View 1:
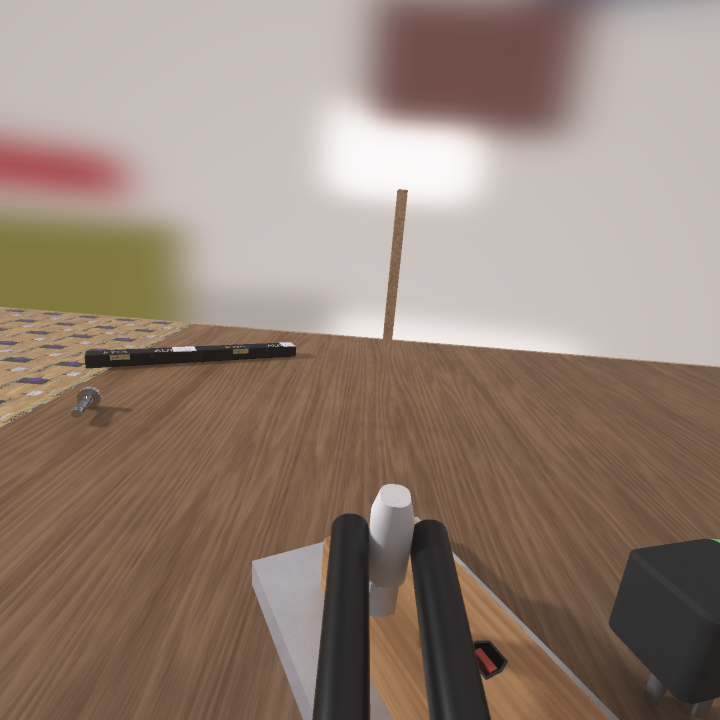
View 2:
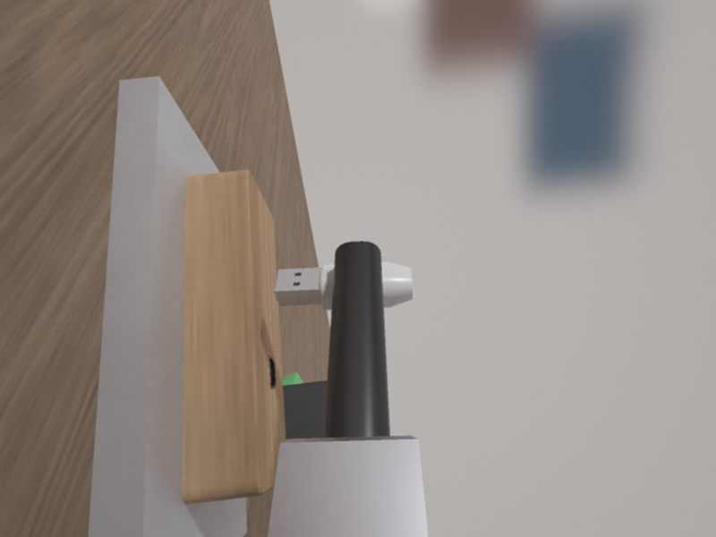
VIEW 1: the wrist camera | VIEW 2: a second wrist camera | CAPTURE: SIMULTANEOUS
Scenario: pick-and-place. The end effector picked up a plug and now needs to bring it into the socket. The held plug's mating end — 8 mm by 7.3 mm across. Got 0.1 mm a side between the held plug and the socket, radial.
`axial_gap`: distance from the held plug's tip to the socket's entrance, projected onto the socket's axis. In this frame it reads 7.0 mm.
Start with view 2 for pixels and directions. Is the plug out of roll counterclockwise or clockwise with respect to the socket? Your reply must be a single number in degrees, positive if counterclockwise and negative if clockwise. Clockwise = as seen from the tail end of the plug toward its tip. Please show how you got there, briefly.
Across its tip, its midline runs from (276, 300) to (280, 278)
Matched to the socket, that would run from (278, 303) to (279, 275)
So it's rolled about 28° clockwise
=> -28
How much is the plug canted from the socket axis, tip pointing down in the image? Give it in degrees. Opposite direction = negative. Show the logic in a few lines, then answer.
Tip at (278, 289)
30 mm back along its center line: (389, 284)
If it were straight, that would be at (388, 277)
The difference has a component of 8.2 px down in the image
At about 3.69 px/mm, that's 8.2 / 3.69 = 2.2 mm
Its tail end leans asin(2.2 / 30) = 4° that way, so its tip points up in the image
=> -4
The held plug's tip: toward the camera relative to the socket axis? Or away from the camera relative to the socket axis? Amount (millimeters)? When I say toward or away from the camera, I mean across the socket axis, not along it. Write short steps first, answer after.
View 2: tip at (278, 289), socket at (272, 372)
View 1: tip at (380, 604), socket at (485, 657)
Let g be the gap along the axis, d the offset away from view 2's camera, and s the offset downward in view 2
s ≈ -23.2 mm
In view 2 it looks 3.1 mm out along the axis: 0.98 g + 0.2 d + 0.02 s = 3.1
In view 1 it looks 1.7 mm out along the axis: 0.69 g + 0.64 d - 0.33 s = 1.7
Solving: g = 7.1 mm, d = -17.0 mm
=> Toward, 17.0 mm
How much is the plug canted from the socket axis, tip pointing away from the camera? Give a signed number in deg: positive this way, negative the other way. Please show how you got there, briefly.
If it were straight, the plug would be seen about 80° from end-on
It's seen about 77° from end-on
Its tail end leans 80 - 77 = 3° toward the camera, so its tip points away from the camera
=> 3
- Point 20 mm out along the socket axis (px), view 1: (499, 594)
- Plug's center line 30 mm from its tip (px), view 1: (392, 514)
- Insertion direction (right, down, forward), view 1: [-0.08, 0.95, 0.30]
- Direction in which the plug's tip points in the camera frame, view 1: [-0.08, 0.92, 0.38]
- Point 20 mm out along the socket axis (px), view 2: (338, 364)
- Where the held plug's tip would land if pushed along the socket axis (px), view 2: (253, 292)
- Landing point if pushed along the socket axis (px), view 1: (377, 624)
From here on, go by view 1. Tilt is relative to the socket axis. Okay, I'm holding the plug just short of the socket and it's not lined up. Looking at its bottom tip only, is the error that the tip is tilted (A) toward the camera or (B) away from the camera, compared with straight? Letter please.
B
